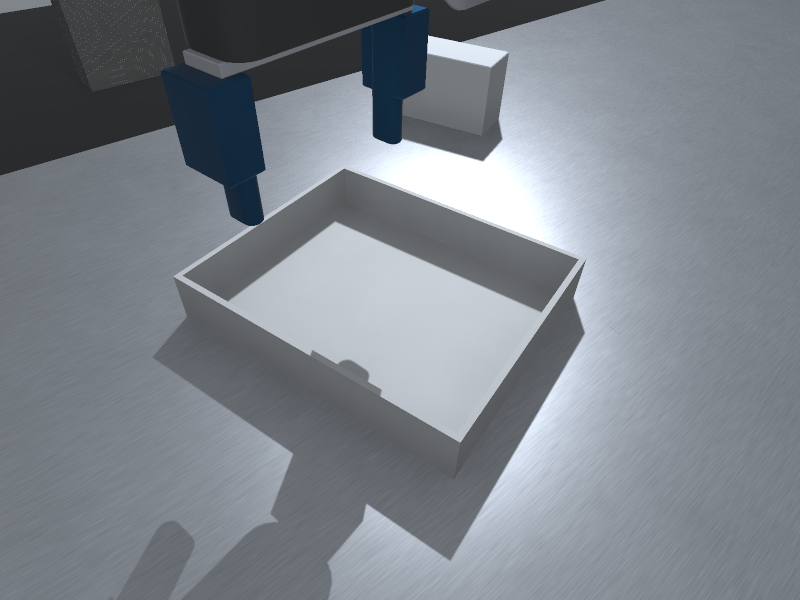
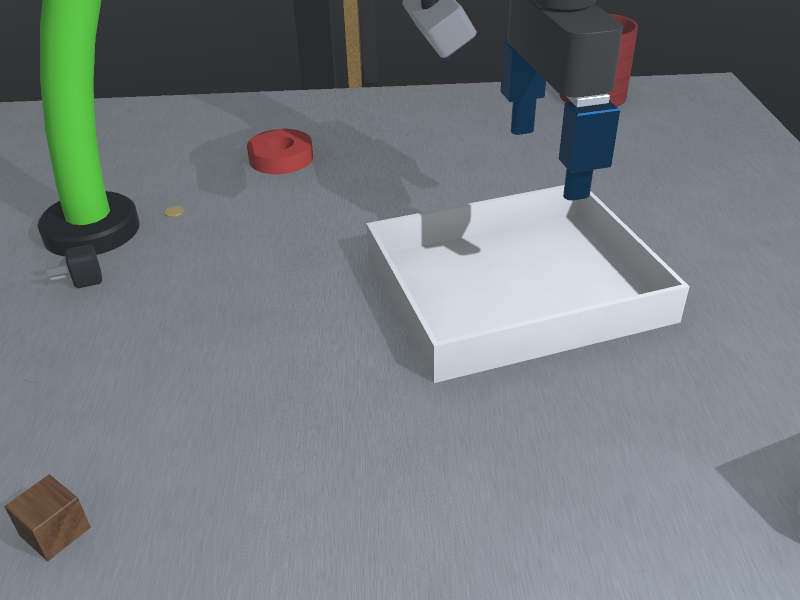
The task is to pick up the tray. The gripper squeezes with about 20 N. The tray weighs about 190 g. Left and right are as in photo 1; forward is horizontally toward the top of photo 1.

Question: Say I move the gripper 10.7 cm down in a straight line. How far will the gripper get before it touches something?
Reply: About 9.5 cm
